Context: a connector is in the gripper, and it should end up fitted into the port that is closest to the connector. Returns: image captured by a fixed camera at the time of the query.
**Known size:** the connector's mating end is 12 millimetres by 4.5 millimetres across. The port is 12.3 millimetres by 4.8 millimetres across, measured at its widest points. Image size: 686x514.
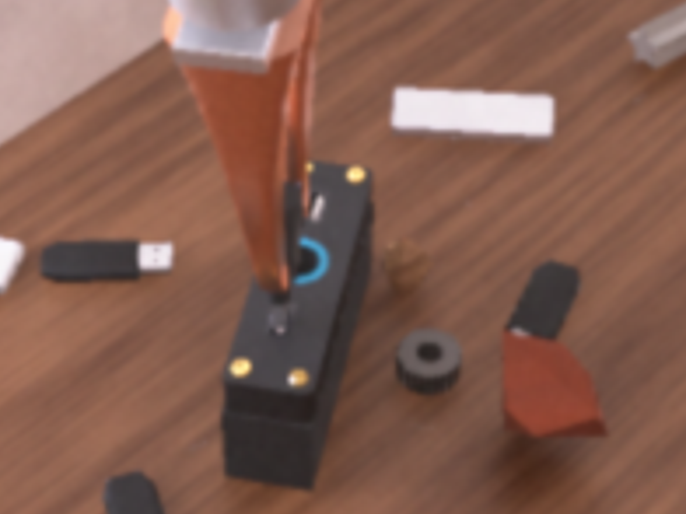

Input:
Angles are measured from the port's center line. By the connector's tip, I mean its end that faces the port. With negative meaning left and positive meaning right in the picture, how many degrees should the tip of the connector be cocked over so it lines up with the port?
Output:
4.1°
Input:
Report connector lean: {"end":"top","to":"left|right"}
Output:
{"end":"top","to":"right"}
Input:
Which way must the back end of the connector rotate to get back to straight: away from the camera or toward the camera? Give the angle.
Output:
Toward the camera, 6.5°
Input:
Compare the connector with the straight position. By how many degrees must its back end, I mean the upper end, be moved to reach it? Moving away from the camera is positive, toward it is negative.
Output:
-6.5°
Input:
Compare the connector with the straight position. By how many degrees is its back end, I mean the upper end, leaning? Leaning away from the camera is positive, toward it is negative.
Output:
+6.5°
